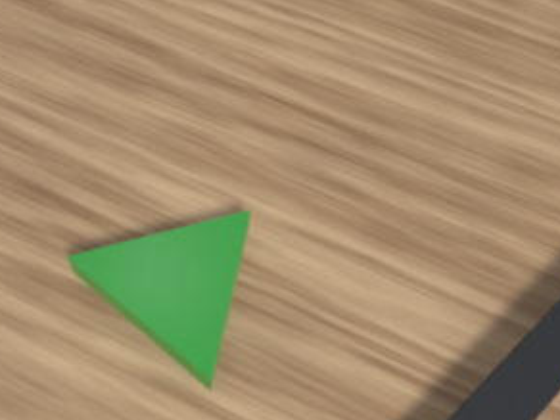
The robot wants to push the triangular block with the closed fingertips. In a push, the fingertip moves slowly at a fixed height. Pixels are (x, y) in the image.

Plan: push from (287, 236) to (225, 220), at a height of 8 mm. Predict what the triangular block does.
It slides, and turns counterclockwise by about 20° (seen from above).

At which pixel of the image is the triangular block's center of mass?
(177, 286)
